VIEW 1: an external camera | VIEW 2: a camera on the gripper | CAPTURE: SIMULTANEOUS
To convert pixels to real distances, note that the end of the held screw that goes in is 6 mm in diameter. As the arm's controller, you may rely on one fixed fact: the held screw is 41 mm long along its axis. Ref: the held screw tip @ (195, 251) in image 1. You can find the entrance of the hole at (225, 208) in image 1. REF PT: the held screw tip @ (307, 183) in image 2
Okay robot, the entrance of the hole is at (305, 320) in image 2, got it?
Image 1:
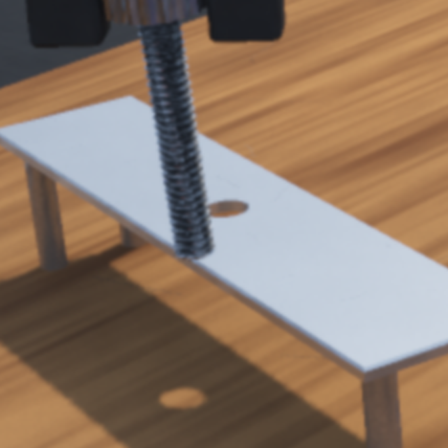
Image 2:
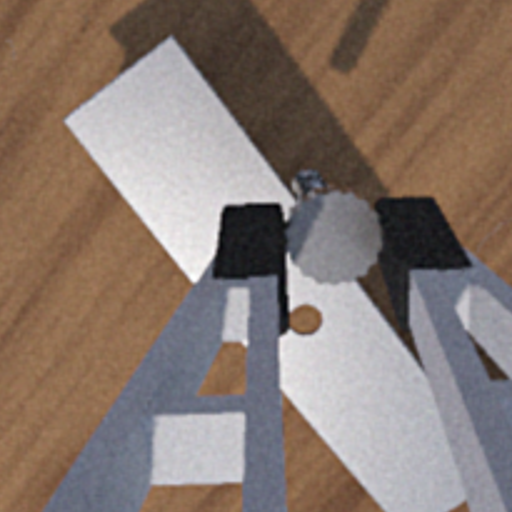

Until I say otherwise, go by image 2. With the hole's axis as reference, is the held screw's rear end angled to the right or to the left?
right
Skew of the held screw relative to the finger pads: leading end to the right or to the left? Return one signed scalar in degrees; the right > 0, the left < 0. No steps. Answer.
-2.9
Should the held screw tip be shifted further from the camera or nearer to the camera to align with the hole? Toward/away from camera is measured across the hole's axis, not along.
further
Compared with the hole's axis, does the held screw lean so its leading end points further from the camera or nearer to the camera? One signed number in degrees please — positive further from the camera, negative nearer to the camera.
2.6
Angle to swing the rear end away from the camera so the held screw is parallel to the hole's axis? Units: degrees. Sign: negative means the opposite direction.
2.6
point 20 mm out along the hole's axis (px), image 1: (212, 86)
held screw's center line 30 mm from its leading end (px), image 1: (164, 52)
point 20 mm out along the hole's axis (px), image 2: (312, 361)
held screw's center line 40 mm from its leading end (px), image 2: (333, 236)
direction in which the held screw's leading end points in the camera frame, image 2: [-0.10, -0.28, 0.95]
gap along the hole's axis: 5.8 mm
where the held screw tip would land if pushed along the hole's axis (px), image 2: (305, 176)
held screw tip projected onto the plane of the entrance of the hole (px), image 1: (199, 288)
